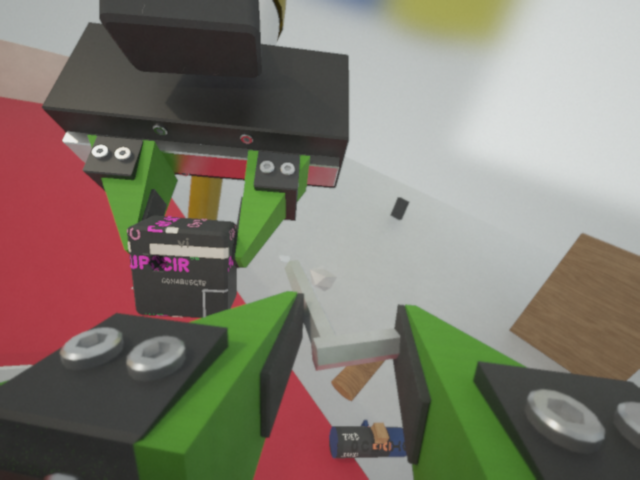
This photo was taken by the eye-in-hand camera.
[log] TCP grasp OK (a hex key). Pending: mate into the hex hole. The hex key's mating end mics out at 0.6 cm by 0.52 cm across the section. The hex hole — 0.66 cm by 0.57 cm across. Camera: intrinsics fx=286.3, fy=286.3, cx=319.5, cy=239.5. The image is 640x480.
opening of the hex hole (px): [157, 263]
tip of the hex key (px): [293, 267]
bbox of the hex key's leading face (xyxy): [284, 259, 301, 274]
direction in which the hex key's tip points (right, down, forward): [-0.26, -0.32, 0.91]
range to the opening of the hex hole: 11.4 cm
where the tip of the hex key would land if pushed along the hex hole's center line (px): [294, 258]
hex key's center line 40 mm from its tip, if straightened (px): [286, 348]

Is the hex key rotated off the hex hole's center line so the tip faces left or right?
left

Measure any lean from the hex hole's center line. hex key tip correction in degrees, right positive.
12

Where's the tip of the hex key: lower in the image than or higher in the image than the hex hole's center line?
higher

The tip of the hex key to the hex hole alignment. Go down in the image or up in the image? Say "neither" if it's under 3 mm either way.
neither

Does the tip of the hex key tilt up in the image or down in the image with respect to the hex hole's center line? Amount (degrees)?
up, 1°

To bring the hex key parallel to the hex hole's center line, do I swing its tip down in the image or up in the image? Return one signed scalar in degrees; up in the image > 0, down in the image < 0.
-1

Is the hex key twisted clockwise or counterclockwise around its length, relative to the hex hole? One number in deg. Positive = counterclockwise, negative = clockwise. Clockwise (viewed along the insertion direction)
+2
